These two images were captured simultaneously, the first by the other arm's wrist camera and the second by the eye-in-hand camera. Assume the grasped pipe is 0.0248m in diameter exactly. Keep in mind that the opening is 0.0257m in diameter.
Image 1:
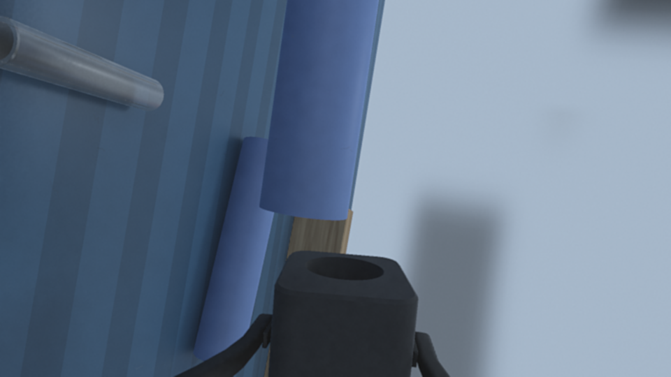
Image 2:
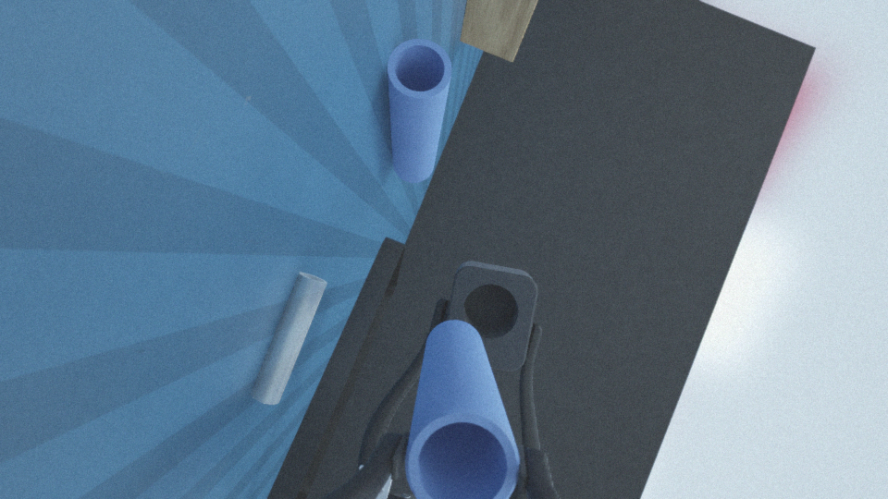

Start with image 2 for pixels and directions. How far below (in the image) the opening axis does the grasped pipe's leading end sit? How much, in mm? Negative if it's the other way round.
12.9
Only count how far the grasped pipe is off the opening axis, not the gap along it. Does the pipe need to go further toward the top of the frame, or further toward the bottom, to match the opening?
Further toward the top
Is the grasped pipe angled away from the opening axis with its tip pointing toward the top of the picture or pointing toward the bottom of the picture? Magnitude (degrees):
1° down
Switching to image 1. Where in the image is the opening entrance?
[344, 267]
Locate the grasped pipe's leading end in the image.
[303, 211]
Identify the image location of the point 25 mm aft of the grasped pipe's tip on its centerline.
[315, 123]
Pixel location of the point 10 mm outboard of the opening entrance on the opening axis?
[347, 237]
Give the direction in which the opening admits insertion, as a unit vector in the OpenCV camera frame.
[-0.08, 0.99, 0.08]
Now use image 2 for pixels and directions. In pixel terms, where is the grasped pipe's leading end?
[454, 348]
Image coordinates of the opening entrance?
[490, 311]
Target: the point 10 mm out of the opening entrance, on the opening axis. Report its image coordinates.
[491, 315]
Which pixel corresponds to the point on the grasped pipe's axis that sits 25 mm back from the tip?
[455, 362]
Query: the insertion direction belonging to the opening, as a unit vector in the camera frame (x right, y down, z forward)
[0.08, -0.06, 1.00]
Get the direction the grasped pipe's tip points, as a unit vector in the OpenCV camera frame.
[0.02, -0.03, 1.00]
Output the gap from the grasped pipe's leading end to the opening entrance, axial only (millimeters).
19.4
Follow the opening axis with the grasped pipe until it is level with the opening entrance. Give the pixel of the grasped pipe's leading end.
[456, 338]
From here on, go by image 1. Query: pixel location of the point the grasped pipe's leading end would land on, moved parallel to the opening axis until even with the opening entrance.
[298, 278]
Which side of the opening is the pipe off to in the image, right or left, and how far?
Left, 13.7 mm
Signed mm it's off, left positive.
13.7 mm
